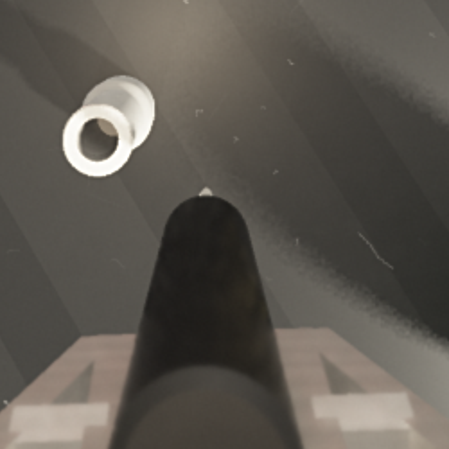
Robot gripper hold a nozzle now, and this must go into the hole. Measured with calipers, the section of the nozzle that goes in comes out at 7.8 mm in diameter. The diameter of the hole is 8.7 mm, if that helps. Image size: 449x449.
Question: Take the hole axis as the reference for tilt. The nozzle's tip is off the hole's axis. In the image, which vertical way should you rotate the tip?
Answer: Up
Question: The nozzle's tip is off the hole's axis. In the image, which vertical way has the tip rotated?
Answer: Down
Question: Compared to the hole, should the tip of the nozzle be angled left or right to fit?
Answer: Left.
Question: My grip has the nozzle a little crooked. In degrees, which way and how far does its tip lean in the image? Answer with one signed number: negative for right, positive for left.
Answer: -1.7°
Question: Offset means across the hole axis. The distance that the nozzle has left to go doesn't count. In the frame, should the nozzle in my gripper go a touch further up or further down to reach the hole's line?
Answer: up
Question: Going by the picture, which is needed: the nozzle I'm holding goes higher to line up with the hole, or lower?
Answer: higher
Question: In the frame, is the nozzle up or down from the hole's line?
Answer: It's down from the line in the frame.
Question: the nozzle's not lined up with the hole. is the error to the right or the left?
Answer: to the right
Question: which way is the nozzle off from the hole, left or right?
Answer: right
